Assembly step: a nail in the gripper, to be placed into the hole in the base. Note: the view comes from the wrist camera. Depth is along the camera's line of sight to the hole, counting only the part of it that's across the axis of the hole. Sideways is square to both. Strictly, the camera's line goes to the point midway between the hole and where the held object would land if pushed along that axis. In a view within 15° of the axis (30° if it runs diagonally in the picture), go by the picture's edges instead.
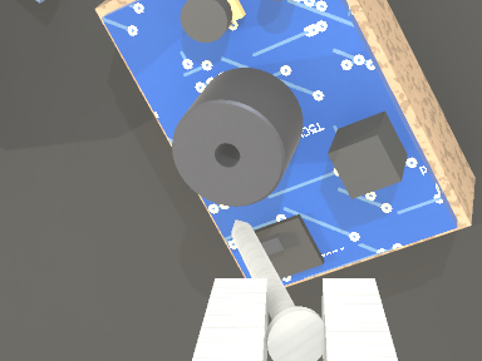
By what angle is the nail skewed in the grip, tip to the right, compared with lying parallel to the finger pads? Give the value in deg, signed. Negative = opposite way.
-14
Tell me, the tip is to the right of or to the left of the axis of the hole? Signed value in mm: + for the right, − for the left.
+5.8
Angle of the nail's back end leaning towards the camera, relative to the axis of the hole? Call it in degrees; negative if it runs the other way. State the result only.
+22
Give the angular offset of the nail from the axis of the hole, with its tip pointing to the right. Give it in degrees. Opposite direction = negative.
-18
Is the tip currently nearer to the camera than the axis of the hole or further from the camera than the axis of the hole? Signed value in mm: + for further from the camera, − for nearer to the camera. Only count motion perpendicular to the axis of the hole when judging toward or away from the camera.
+2.3
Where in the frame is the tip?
(236, 221)
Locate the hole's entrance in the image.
(227, 155)
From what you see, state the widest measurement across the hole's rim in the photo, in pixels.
27 px
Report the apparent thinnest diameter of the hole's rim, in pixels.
23 px
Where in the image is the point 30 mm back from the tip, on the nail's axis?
(285, 316)
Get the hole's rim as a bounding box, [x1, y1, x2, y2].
[214, 143, 240, 167]
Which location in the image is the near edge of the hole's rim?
(232, 145)
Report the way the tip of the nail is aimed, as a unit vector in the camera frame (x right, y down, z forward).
[-0.23, -0.11, 0.97]
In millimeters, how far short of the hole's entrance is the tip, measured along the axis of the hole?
10.0 mm
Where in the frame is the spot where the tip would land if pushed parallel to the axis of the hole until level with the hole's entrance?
(254, 186)
